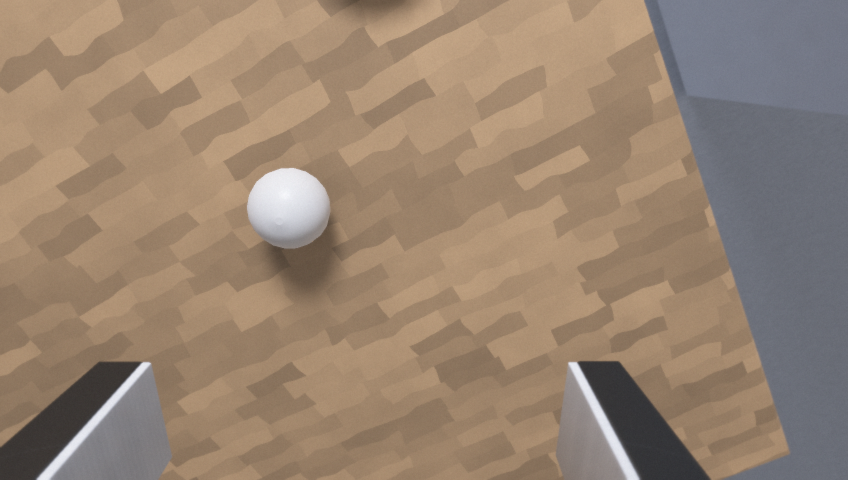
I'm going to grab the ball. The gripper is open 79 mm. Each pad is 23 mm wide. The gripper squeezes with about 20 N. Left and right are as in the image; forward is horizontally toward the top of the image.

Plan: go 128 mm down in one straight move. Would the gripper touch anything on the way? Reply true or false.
true
